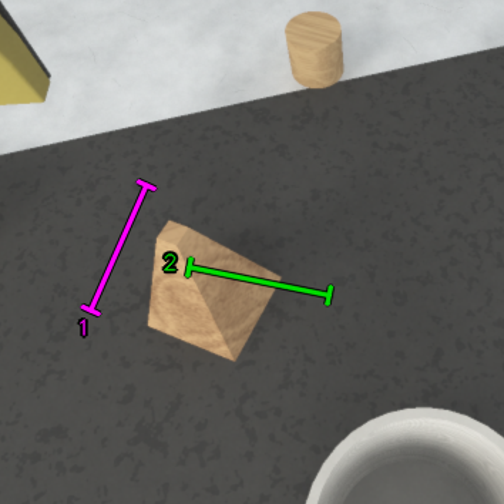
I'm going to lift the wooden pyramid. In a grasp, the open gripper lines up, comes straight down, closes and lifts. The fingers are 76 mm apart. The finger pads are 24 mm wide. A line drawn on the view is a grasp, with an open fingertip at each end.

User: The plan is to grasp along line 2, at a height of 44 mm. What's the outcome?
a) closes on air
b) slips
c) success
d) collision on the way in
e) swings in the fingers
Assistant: d
